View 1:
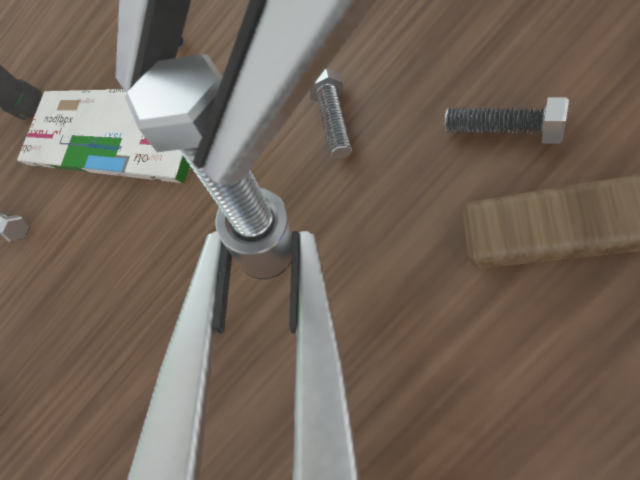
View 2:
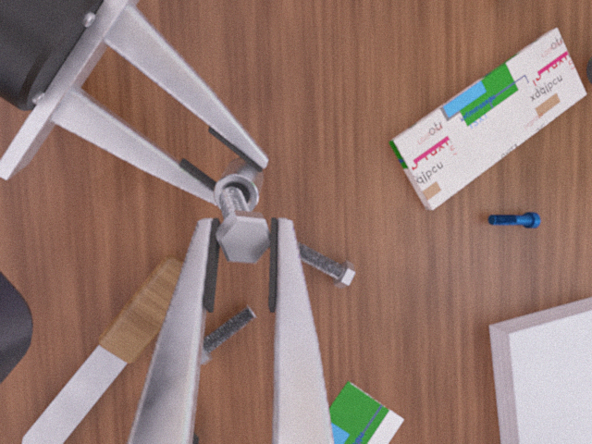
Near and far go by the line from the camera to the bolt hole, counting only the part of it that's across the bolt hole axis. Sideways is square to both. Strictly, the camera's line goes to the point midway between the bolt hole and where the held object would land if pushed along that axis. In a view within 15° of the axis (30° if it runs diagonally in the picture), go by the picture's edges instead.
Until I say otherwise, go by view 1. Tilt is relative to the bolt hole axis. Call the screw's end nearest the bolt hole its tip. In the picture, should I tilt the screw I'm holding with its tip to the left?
Yes
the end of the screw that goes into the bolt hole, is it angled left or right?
right
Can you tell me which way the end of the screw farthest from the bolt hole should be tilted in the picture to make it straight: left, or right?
Right
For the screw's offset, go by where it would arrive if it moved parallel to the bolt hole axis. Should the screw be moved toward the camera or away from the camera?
away from the camera
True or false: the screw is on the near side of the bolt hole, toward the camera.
True
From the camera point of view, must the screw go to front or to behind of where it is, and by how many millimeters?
To behind, 1.5 mm
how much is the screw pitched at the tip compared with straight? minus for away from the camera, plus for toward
+14°
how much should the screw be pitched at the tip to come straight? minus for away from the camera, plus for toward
-14°
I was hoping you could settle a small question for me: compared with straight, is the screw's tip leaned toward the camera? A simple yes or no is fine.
Yes
